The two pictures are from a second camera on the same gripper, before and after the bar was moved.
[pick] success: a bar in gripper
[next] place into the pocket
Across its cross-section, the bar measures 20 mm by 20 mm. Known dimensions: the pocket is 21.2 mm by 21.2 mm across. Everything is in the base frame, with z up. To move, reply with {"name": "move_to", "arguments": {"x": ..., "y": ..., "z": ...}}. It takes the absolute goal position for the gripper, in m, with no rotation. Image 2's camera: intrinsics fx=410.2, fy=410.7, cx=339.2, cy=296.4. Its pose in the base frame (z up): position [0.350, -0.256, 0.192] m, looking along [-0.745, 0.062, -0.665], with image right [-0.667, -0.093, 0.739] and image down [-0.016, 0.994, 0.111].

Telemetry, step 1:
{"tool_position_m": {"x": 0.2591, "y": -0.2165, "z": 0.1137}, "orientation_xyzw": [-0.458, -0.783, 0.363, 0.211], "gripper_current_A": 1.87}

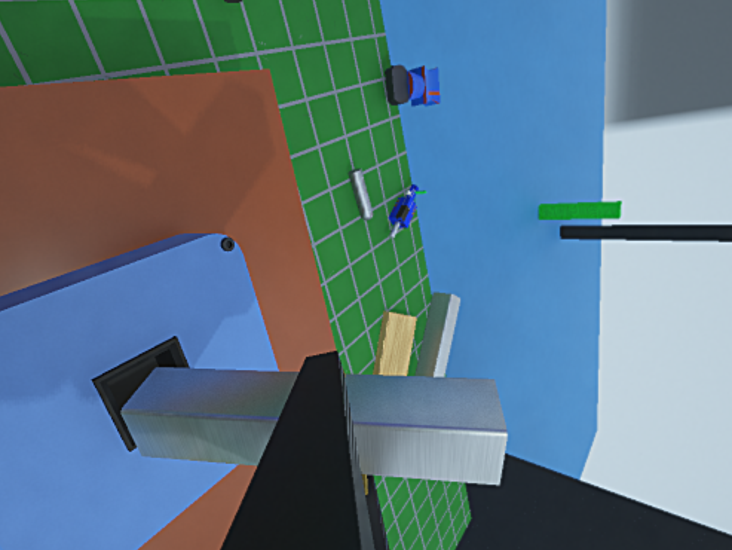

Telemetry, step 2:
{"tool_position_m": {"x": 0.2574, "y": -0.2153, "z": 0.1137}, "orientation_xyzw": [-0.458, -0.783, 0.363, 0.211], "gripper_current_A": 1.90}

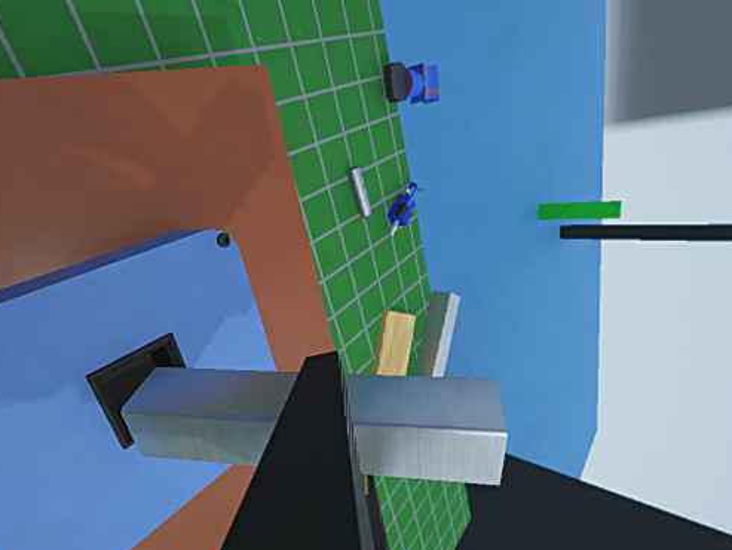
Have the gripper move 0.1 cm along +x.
{"name": "move_to", "arguments": {"x": 0.2584, "y": -0.2153, "z": 0.1137}}
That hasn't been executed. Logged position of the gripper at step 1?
{"x": 0.2591, "y": -0.2165, "z": 0.1137}
